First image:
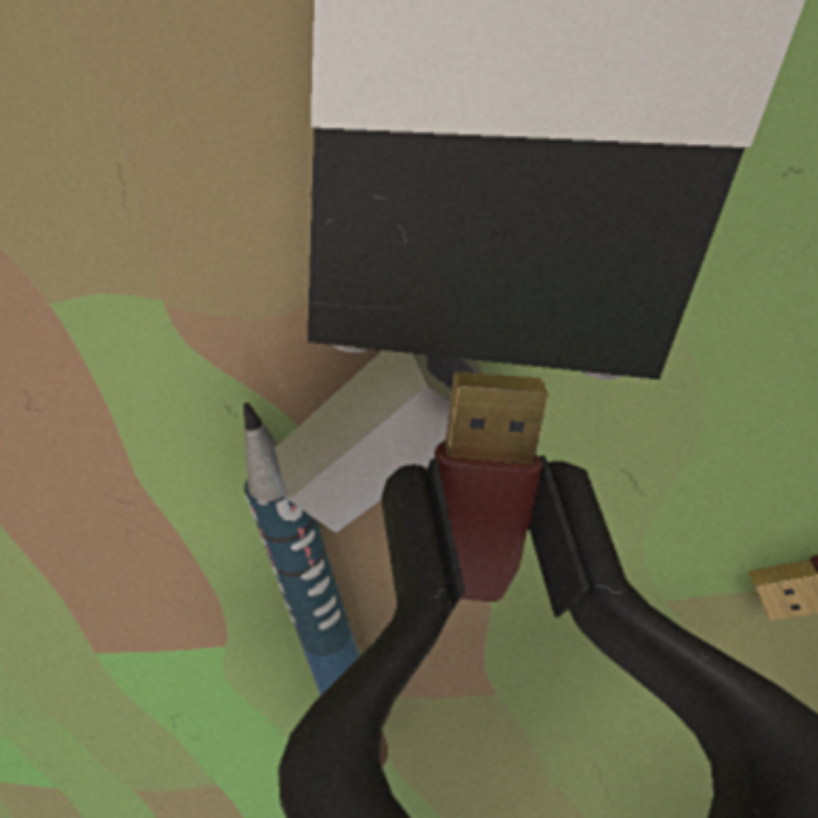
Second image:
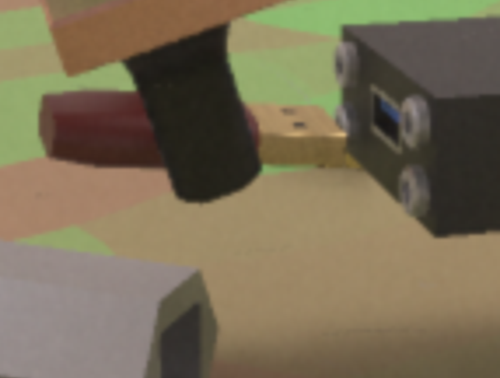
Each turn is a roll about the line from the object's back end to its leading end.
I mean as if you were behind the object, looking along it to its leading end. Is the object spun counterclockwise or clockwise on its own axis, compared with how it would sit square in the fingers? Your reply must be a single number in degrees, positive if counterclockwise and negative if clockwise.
9.6
